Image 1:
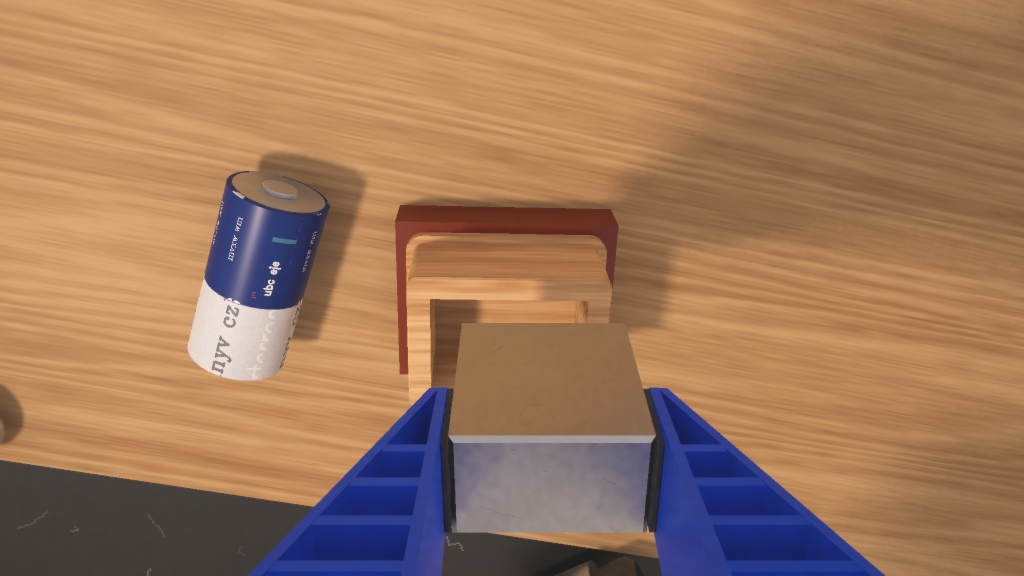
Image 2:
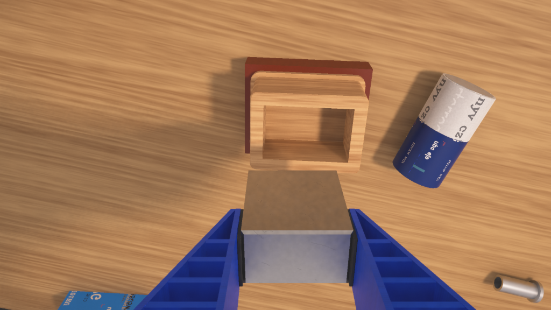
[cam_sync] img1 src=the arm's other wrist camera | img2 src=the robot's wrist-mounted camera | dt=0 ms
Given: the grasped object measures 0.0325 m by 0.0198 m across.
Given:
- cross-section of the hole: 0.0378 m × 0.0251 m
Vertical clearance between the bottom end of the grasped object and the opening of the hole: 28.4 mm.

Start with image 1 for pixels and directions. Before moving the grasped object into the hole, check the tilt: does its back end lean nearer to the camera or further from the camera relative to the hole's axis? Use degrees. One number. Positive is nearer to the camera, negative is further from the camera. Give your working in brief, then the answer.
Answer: Leading end at (542, 363)
30 mm back along its center line: (548, 454)
If it were straight, that would be at (555, 451)
The difference has a component of 2.7 px further from the camera
At about 4.81 px/mm, that's 2.7 / 4.81 = 0.6 mm
Its back end leans asin(0.6 / 30) = 1° that way, so its leading end points nearer to the camera
=> -1
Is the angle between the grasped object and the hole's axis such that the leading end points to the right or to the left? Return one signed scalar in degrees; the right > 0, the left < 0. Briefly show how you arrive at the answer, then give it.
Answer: Leading end at (542, 363)
30 mm back along its center line: (548, 454)
If it were straight, that would be at (555, 451)
The difference has a component of 6.9 px to the left
At about 5.85 px/mm, that's 6.9 / 5.85 = 1.2 mm
Its back end leans asin(1.2 / 30) = 2° that way, so its leading end points to the right
=> +2
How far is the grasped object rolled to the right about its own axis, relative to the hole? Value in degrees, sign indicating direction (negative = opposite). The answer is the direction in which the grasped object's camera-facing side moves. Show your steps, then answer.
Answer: Across its leading end, its midline runs from (467, 363) to (617, 363)
Matched to the hole, that would run from (467, 361) to (617, 365)
So it's rolled about 2° to the left
=> -2
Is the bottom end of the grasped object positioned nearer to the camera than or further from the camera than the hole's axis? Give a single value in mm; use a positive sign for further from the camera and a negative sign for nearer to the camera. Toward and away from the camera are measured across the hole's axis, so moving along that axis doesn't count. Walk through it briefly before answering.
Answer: Image 1: leading end at (542, 363), hole at (508, 346)
Image 2: leading end at (291, 192), hole at (307, 134)
Let g be the gap along the axis, d the offset away from image 1's camera, and s the offset to the right in image 1
s ≈ 7.3 mm
In image 1 it looks 3.9 mm out along the axis: 0.48 g + 0.88 d - 0.03 s = 3.9
In image 2 it looks 21.4 mm out along the axis: 0.41 g - 0.91 d = 21.4
Solving: g = 28.3 mm, d = -10.8 mm
=> -10.8
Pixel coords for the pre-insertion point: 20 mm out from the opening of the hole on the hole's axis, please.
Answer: (510, 389)
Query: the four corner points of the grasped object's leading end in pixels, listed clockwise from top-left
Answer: (466, 324), (619, 324), (614, 400), (468, 400)
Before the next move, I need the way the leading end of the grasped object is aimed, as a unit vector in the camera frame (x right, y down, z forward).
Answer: [0.00, -0.43, 0.90]
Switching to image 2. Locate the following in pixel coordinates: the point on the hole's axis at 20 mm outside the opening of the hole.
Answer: (308, 156)
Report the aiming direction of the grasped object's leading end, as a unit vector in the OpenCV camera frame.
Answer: [0.00, -0.43, 0.90]
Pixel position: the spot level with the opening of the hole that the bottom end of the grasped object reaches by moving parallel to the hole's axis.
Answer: (292, 158)
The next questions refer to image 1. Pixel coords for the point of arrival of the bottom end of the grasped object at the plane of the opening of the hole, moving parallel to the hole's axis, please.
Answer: (533, 304)
